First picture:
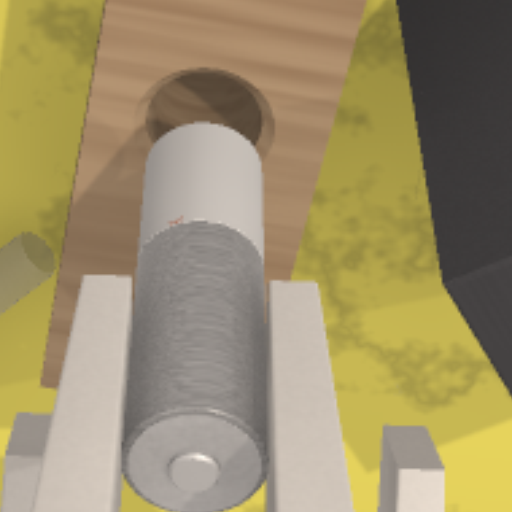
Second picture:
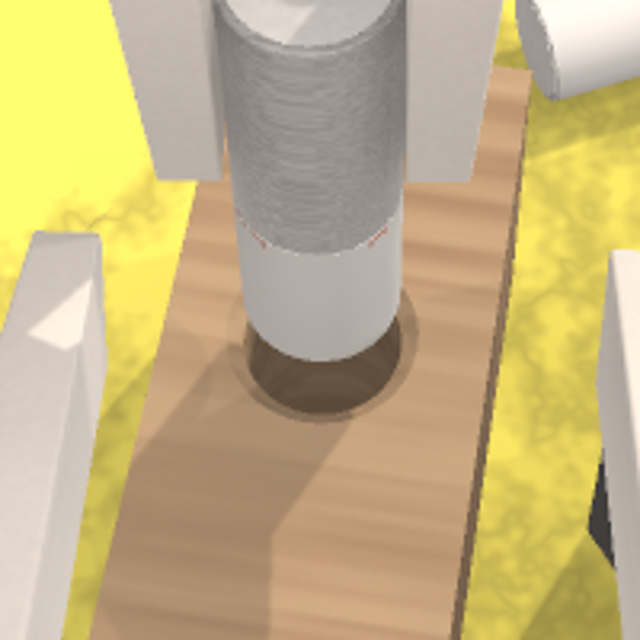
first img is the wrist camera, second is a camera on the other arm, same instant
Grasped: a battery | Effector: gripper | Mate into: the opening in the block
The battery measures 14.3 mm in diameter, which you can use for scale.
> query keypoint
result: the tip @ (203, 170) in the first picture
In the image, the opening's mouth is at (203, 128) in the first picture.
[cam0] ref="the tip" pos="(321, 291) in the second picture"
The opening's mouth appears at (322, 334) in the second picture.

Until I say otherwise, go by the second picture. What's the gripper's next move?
It's lined up and straight, so guide it straight in.
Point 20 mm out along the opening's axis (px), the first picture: (199, 222)
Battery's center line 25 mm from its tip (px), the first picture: (199, 299)
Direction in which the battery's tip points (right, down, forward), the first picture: [0.03, -0.53, 0.85]
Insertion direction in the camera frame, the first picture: [0.04, -0.53, 0.85]
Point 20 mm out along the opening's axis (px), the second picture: (316, 230)
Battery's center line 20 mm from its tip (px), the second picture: (317, 180)
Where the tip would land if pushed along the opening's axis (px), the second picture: (324, 335)
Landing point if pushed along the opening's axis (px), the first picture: (205, 129)
